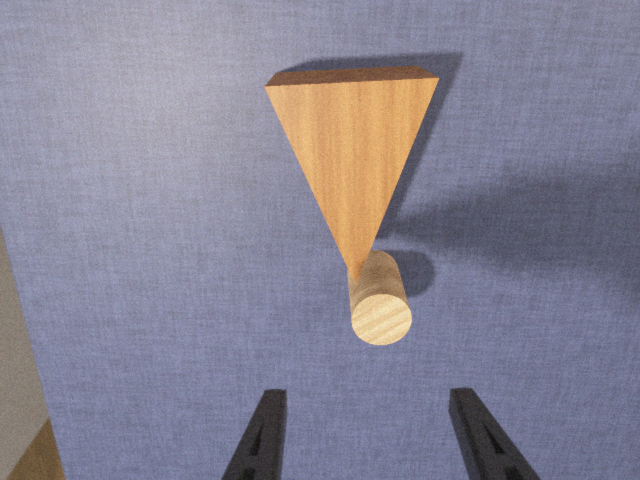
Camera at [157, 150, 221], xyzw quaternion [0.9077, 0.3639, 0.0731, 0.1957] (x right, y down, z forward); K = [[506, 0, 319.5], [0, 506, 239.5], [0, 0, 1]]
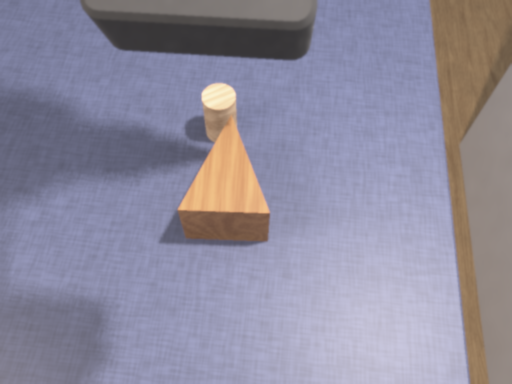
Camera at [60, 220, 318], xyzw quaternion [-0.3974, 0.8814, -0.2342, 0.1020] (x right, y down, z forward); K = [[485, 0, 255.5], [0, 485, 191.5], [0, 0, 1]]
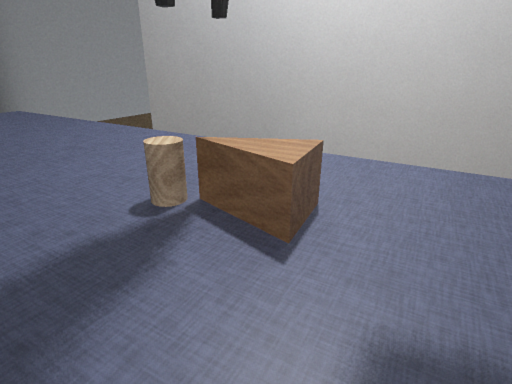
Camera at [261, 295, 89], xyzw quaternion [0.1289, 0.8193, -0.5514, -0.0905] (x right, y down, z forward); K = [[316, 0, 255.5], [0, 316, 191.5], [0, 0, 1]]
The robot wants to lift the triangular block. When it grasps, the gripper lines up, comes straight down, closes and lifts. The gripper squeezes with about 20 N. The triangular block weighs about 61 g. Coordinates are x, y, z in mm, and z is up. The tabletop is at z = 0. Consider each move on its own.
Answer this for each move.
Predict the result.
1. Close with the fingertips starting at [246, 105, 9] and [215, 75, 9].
It's held firmly, and lifts cleanly.
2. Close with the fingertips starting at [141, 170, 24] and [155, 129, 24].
A finger hits the triangular block on the way in.
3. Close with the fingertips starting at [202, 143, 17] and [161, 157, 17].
A finger hits the triangular block on the way in.
